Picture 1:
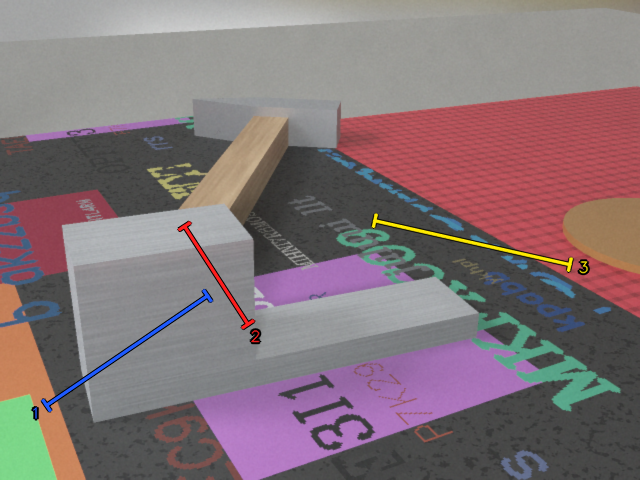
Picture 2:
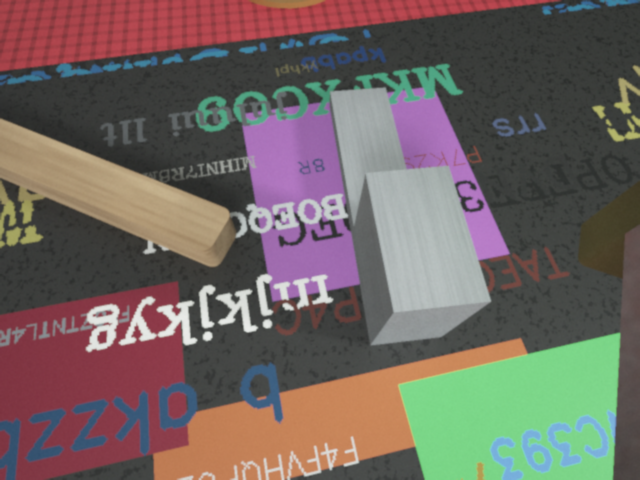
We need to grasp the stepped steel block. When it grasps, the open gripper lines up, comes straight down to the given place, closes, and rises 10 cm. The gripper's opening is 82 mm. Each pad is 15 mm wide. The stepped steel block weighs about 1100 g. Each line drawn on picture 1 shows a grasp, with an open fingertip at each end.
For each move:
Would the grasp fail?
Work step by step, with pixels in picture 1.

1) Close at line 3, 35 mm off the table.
Open fingertips: [374, 220] and [569, 264]
Way in: clear.
Between the pads: nothing. They close 24 mm short of it.
Answer: Yes.
